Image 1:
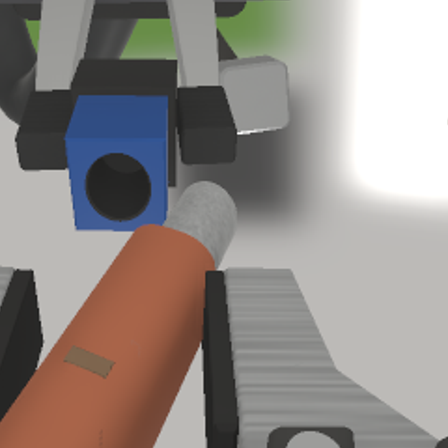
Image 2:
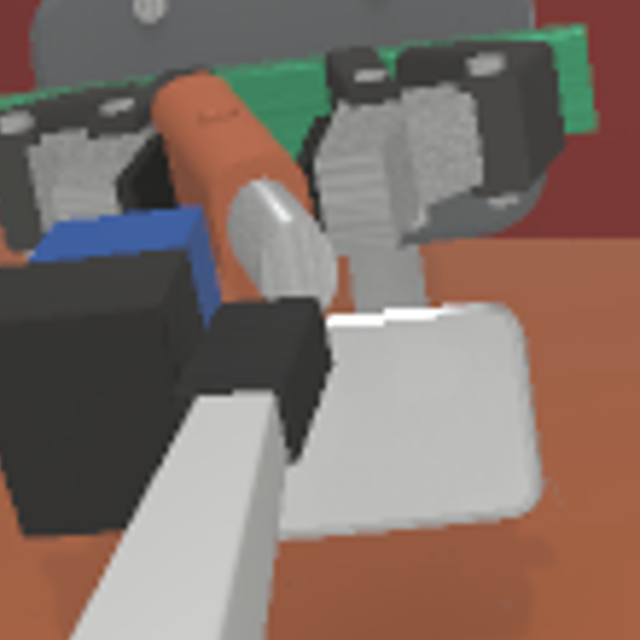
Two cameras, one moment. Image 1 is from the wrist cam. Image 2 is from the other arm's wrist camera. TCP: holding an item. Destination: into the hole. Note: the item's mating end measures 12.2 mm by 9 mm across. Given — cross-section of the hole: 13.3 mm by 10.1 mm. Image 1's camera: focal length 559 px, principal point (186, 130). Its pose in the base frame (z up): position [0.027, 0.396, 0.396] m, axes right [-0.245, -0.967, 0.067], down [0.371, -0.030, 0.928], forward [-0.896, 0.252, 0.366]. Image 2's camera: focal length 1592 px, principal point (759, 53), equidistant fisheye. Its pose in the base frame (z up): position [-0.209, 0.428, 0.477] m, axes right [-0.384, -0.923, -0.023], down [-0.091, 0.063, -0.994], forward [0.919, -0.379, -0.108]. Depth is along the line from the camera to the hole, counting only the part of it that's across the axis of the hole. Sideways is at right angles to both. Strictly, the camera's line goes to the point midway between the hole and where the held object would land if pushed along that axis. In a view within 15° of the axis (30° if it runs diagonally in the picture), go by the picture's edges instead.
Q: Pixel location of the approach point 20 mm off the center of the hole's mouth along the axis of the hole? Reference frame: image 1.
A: (103, 280)
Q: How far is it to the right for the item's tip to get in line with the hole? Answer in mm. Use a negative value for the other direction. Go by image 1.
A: -14.2
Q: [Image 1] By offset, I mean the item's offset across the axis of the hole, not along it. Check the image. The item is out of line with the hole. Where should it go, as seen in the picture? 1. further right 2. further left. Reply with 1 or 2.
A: 2
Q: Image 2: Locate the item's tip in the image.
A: (299, 272)
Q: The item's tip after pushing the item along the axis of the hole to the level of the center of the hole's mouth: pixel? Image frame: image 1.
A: (207, 175)
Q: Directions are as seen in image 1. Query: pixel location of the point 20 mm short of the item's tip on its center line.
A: (150, 317)
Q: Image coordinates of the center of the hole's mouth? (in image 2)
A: (147, 298)
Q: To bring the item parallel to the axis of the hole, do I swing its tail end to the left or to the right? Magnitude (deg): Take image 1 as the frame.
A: Right, 23.0°
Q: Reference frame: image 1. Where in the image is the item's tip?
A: (209, 212)
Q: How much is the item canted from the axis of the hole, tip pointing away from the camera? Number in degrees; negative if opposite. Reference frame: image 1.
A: -3.9
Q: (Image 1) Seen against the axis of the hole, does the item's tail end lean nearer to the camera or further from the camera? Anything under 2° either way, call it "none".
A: Further
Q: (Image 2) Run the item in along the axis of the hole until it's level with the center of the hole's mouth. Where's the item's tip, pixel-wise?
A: (288, 309)
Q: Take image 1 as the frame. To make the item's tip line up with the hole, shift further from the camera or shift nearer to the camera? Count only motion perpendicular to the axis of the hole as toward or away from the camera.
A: Further
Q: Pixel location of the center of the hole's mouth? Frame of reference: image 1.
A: (118, 188)
